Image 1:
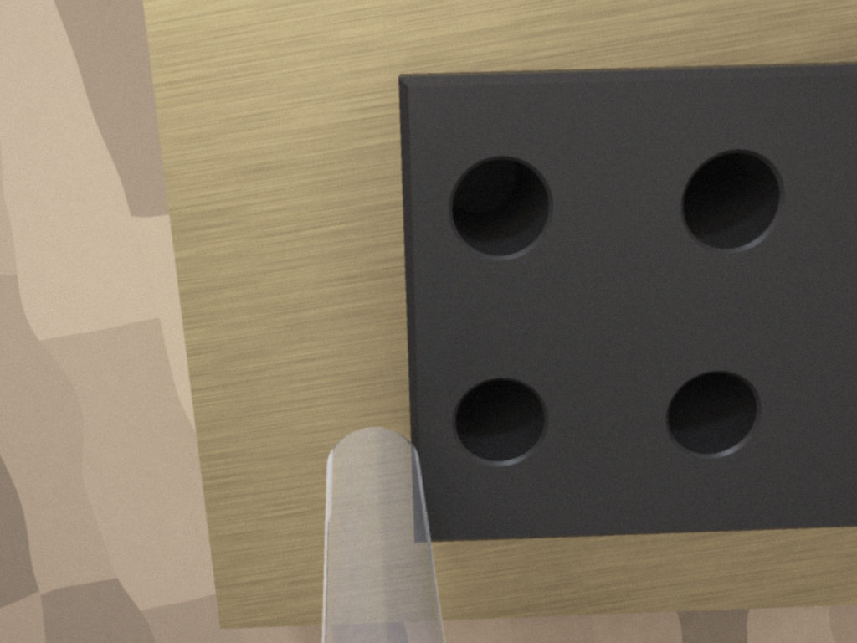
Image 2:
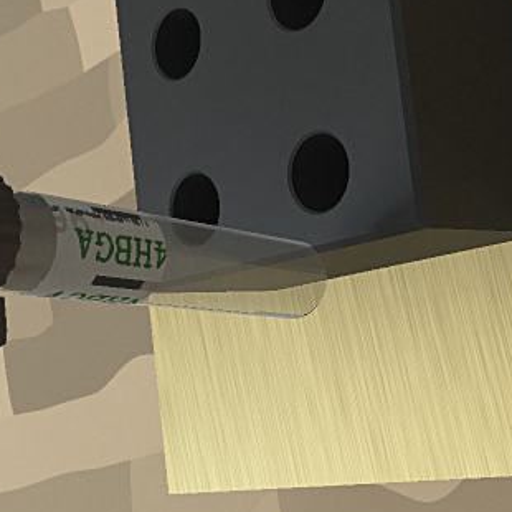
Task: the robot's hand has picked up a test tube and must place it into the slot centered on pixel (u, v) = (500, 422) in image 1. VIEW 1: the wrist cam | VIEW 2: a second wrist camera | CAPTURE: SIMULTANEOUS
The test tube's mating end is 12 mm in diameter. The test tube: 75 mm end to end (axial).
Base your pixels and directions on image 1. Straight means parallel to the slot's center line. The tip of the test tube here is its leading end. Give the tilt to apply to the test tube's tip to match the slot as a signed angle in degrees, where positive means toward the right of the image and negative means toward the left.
+3°
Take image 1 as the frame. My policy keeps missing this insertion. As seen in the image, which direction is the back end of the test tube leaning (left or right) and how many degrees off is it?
Right, 3 degrees
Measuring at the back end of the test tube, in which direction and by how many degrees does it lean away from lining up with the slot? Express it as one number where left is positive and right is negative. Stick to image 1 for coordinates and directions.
-3°
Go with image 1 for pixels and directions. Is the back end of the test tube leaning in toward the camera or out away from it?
away
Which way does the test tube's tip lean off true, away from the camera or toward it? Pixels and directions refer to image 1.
Toward
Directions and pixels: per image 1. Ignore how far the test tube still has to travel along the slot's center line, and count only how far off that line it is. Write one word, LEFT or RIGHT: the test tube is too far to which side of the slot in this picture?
LEFT
